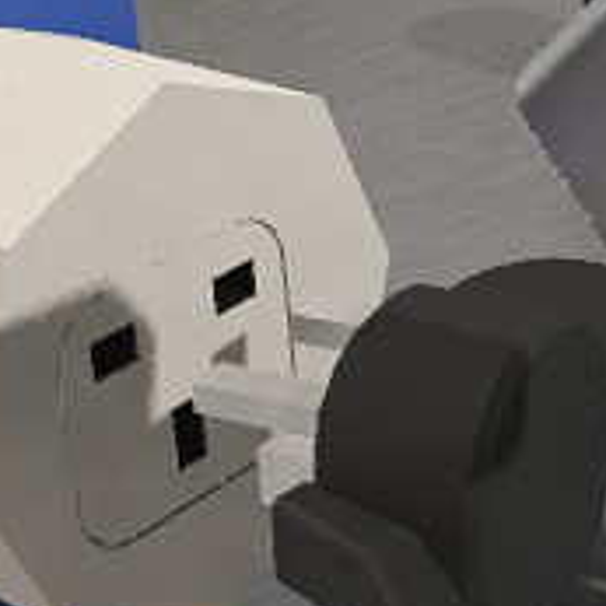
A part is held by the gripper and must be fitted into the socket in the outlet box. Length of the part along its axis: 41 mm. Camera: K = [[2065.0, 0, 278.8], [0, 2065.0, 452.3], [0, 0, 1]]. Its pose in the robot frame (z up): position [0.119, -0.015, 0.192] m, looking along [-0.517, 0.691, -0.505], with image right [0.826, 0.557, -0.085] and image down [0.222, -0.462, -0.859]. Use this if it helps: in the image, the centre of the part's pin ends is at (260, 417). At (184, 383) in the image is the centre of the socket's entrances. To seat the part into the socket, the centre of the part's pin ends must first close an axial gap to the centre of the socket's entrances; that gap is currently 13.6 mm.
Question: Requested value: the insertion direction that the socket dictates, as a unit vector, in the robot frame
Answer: [-0.99, 0.15, 0.00]

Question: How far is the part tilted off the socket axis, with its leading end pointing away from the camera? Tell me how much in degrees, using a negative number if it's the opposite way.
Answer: -8

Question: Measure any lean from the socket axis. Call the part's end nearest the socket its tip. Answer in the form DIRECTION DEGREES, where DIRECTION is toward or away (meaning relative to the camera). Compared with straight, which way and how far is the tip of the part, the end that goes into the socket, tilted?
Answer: toward 8

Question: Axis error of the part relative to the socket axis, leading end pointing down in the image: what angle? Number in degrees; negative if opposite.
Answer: 7

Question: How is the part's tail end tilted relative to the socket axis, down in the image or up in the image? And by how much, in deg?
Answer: 7 degrees up

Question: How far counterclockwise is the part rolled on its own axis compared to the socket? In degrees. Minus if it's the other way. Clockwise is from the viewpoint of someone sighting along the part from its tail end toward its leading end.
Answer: -2

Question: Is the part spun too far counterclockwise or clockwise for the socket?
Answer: Clockwise

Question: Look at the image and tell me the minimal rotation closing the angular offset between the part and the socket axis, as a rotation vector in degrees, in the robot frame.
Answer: [0, 1, -10]
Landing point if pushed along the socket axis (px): (185, 389)
